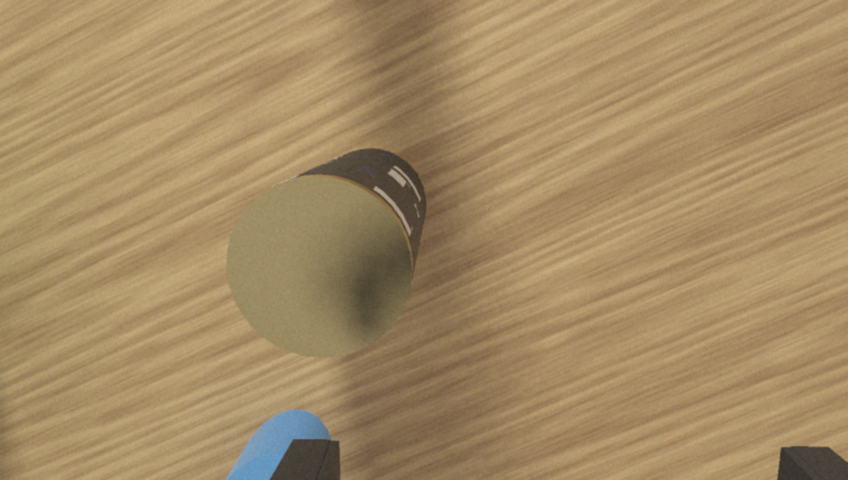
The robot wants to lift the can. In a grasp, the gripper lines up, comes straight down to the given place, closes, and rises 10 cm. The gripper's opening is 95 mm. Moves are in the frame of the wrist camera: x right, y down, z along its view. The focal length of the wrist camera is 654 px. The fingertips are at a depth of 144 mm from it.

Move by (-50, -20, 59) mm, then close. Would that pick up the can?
No.

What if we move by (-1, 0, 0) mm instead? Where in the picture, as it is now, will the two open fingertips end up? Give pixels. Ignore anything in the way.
(337, 465) and (773, 472)
